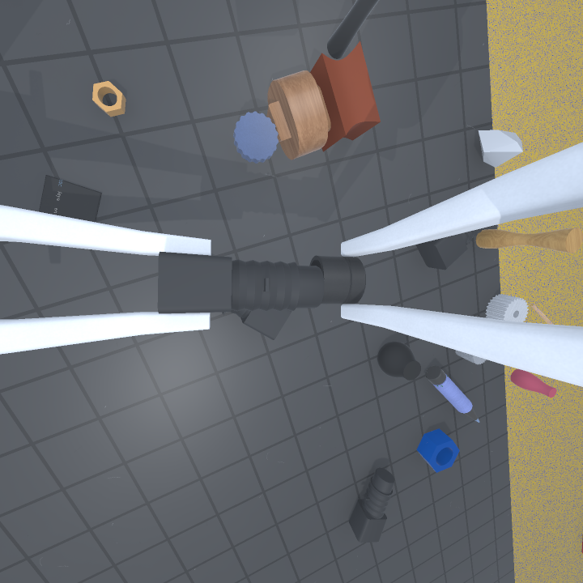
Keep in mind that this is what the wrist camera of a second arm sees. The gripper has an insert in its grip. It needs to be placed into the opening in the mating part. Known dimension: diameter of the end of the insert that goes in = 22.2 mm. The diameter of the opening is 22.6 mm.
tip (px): (317, 287)
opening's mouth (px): (315, 280)
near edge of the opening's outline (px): (322, 279)
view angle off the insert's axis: 70.0°
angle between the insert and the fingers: 0.0°
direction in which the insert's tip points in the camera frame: [0.97, 0.02, 0.26]
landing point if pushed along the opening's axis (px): (317, 287)
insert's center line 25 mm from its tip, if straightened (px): (270, 286)
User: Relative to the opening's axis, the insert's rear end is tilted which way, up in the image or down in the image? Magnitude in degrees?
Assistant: 0.9° up
